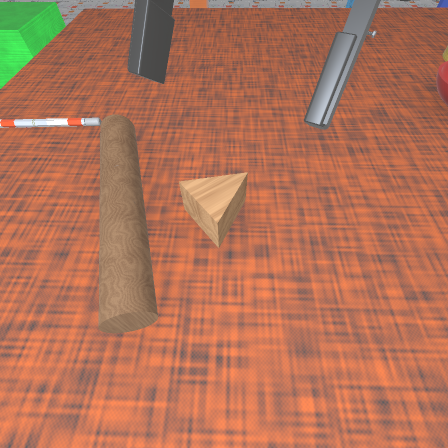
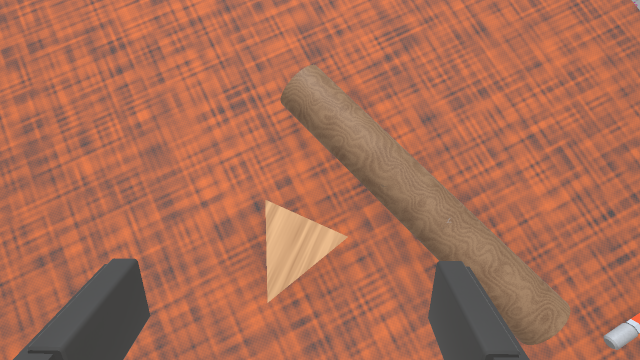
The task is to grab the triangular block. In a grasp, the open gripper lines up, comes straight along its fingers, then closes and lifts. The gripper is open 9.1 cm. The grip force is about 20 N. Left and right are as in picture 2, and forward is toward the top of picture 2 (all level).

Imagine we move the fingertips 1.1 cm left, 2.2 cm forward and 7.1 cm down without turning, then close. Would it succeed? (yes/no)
yes

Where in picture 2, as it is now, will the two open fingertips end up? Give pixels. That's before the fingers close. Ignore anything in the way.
[194, 233] and [366, 235]

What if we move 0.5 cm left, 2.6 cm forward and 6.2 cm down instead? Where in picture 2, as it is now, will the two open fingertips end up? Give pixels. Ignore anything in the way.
[201, 224] and [380, 225]

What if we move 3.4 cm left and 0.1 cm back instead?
[37, 292] and [324, 295]

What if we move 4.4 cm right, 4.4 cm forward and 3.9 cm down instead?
[294, 179] and [494, 181]

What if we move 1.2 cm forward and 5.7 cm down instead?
[205, 254] and [393, 255]

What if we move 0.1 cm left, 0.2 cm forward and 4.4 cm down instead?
[192, 276] and [397, 277]

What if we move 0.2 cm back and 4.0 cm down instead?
[190, 284] and [402, 286]

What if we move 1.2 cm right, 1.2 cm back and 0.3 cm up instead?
[173, 332] and [476, 335]

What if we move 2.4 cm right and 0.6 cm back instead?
[219, 309] and [509, 311]
